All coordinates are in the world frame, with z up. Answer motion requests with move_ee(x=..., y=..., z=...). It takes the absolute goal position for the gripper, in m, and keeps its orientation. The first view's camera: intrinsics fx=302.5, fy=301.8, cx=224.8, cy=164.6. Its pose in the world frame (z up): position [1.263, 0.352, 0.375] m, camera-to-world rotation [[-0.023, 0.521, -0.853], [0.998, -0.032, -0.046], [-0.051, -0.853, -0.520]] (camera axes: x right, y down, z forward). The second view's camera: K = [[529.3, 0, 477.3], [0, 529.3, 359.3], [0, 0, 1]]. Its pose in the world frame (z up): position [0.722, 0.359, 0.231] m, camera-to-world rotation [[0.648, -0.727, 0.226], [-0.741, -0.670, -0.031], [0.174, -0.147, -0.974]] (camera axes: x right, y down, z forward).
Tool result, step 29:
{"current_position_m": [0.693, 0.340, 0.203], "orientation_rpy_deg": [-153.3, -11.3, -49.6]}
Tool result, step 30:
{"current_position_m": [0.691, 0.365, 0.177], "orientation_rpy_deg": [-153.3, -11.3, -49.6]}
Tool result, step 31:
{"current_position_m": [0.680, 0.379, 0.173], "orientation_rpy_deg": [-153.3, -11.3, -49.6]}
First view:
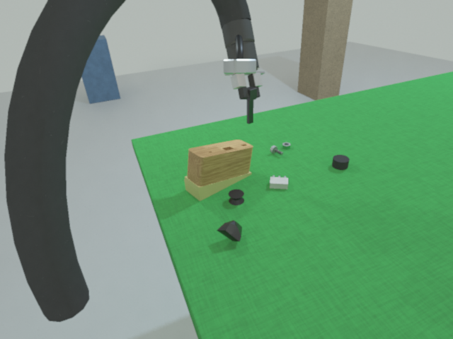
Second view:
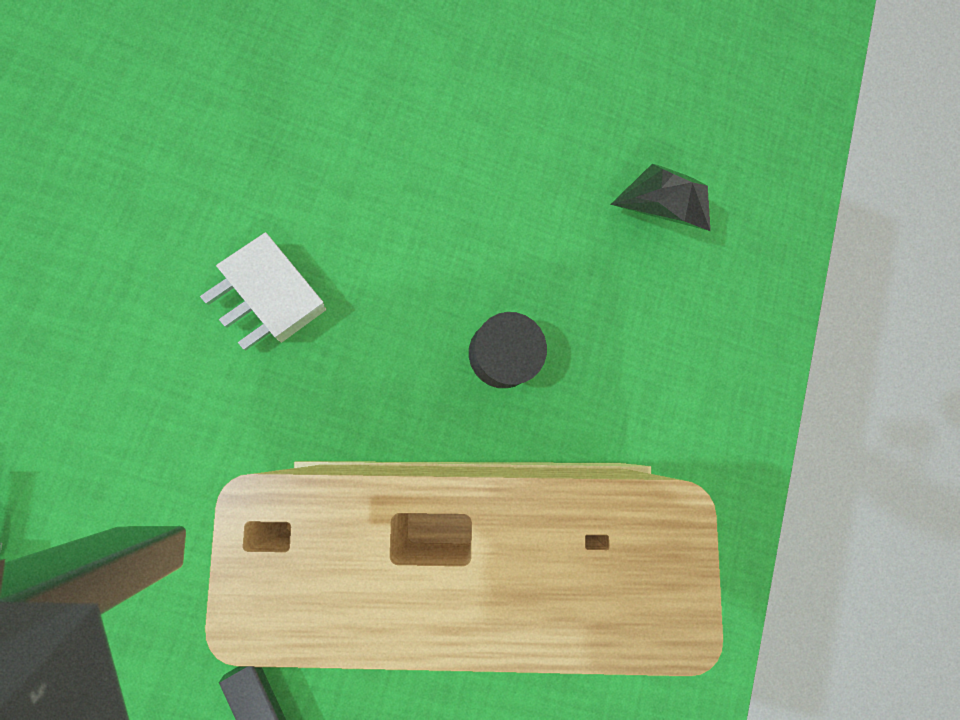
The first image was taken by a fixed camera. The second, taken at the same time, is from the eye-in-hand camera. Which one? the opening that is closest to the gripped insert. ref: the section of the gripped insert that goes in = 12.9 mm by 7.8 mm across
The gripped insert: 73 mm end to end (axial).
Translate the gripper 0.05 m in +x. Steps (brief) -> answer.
Now at [0.680, 0.379, 0.173]
Move by [0.050, 0.000, 0.000]
x: 0.680 + 0.050 = 0.730
y: 0.379 + 0.000 = 0.379
z: 0.173 + 0.000 = 0.173
Answer: move_ee(x=0.730, y=0.379, z=0.173)
